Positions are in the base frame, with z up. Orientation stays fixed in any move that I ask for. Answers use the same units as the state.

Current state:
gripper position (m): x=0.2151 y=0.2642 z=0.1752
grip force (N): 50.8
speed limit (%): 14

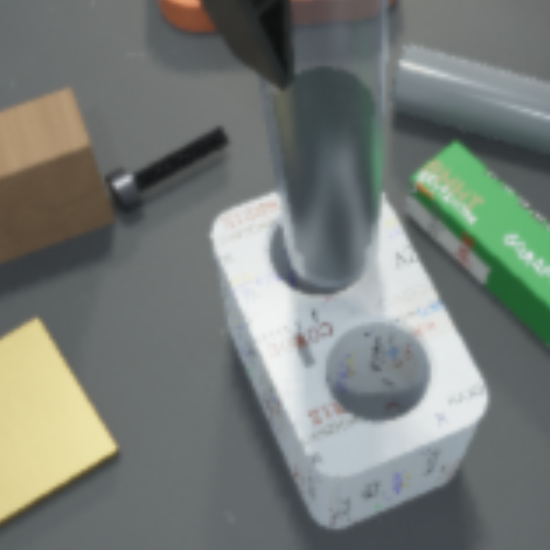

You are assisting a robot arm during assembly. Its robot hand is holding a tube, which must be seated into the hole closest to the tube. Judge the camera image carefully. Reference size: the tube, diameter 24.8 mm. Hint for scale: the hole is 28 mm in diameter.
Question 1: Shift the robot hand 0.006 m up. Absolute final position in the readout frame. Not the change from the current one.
x=0.2151 y=0.2642 z=0.1812
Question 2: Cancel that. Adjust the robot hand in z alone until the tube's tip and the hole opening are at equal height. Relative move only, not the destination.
x=0.0000 y=0.0000 z=-0.0096
